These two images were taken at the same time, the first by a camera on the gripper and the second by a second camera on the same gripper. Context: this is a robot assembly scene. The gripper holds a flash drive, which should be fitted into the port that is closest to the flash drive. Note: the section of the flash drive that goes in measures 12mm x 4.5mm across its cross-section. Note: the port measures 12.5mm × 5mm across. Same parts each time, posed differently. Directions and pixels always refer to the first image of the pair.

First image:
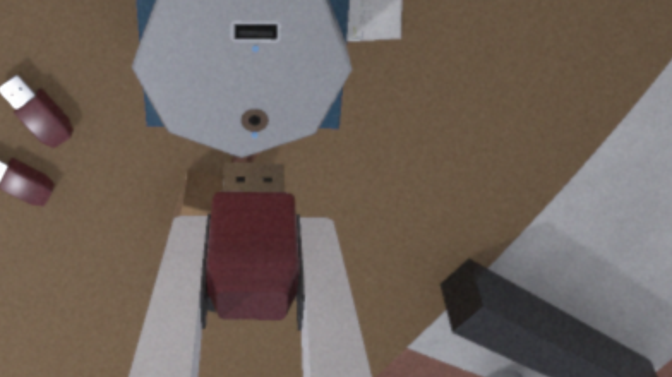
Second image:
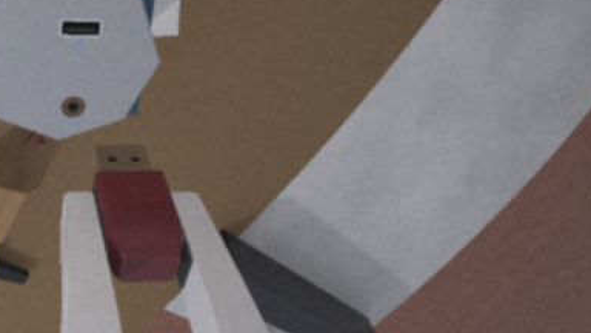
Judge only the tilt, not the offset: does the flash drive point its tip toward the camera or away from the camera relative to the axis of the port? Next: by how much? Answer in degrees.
0°
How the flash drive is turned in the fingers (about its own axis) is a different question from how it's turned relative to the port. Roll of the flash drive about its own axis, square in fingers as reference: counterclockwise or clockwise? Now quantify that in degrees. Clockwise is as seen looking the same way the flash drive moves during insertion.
0°
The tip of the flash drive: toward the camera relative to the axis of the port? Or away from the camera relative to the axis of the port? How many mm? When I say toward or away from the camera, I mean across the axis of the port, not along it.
0 mm
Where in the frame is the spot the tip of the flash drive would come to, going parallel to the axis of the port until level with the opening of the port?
(255, 31)

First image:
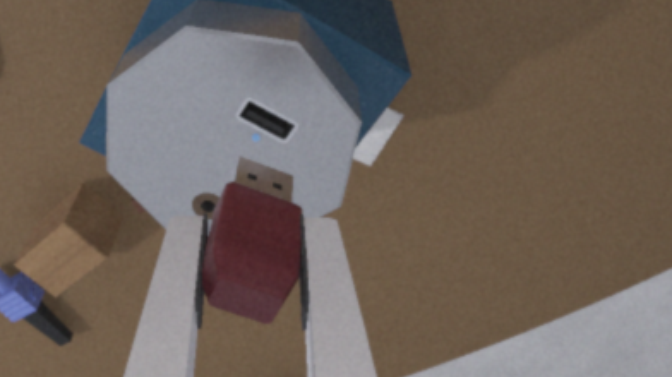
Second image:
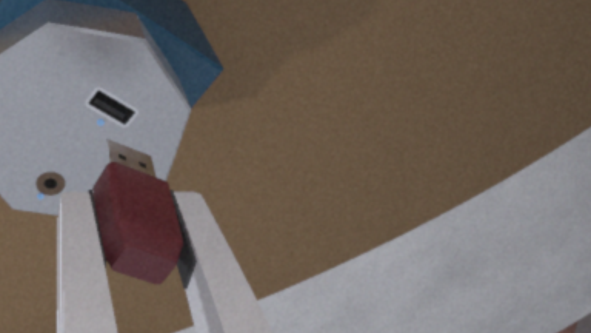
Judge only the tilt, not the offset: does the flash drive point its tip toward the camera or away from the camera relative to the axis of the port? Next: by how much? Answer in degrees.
0°
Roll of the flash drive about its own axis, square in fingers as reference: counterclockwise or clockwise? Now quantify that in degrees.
Clockwise, 20°
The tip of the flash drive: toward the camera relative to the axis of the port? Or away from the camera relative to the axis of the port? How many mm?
Toward, 1 mm
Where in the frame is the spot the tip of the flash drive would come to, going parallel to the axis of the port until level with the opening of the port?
(270, 115)

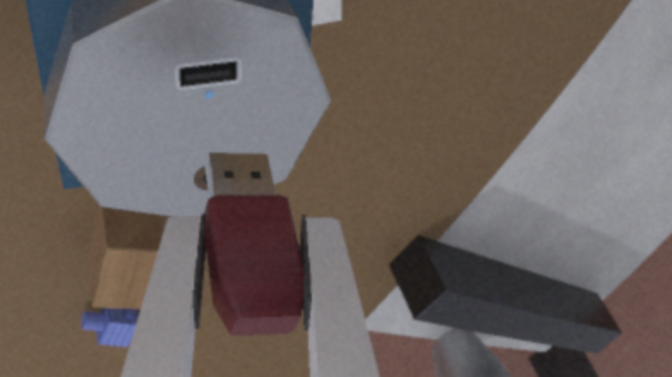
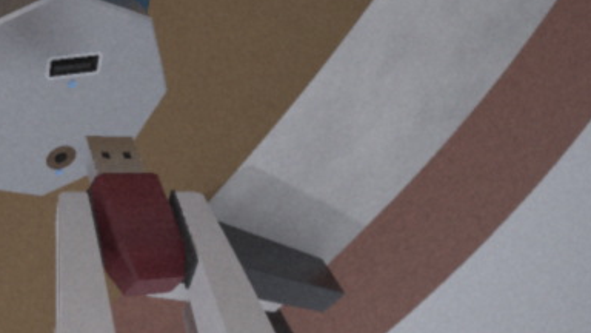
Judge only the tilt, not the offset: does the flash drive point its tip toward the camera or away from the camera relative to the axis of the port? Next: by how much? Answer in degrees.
Toward, 7°
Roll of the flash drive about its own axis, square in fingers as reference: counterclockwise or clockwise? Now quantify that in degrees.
Clockwise, 12°
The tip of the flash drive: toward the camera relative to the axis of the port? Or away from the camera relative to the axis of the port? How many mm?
Away, 9 mm
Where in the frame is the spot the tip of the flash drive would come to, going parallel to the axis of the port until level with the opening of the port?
(217, 104)

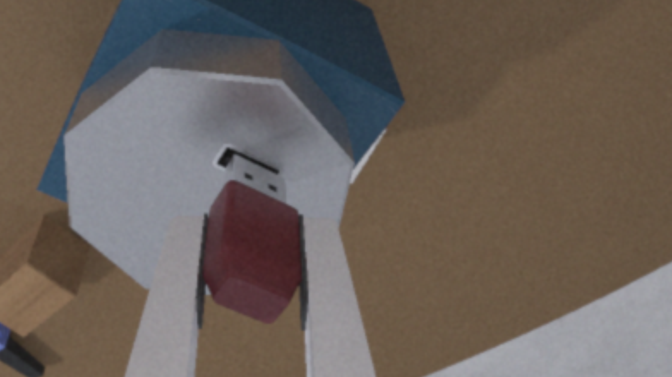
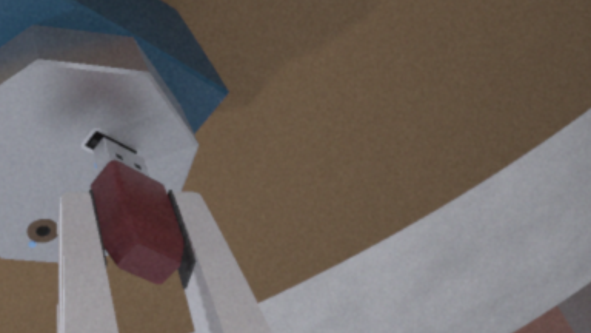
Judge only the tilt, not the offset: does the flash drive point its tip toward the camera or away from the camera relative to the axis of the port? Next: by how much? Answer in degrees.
Away, 3°
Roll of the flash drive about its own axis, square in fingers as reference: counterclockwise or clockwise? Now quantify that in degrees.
Clockwise, 29°
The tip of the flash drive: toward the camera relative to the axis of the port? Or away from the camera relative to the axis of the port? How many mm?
0 mm
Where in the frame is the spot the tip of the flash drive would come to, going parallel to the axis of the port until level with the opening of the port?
(255, 168)

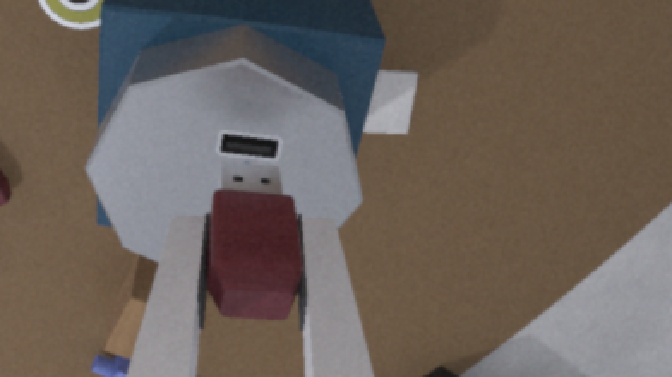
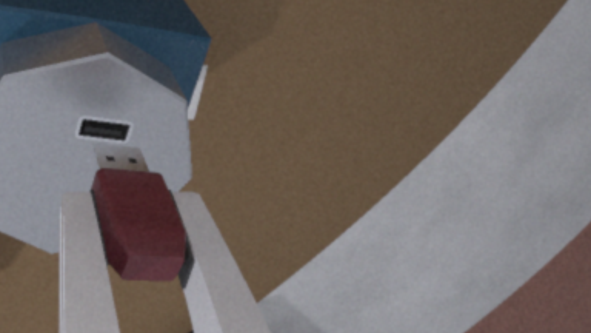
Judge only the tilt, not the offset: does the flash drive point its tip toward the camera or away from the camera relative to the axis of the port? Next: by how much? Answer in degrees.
0°
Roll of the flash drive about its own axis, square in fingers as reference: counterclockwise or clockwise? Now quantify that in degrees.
Clockwise, 8°
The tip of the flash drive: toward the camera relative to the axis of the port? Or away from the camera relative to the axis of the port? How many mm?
Toward, 2 mm
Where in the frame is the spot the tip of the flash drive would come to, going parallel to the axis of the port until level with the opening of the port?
(249, 139)
